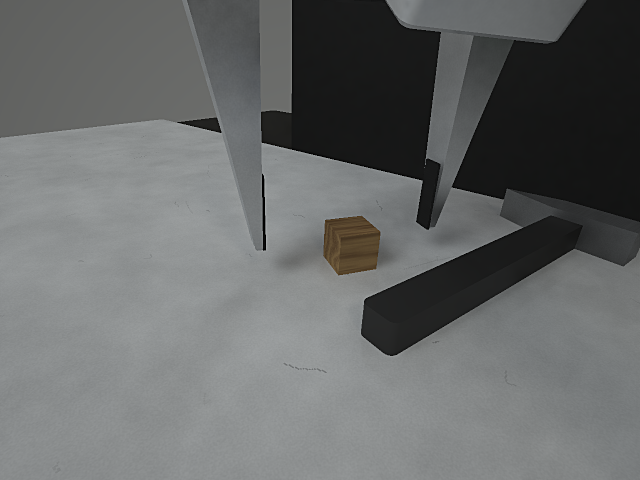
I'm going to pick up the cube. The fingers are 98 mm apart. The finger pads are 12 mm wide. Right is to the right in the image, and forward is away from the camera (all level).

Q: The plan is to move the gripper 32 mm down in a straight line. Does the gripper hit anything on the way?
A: Yes.
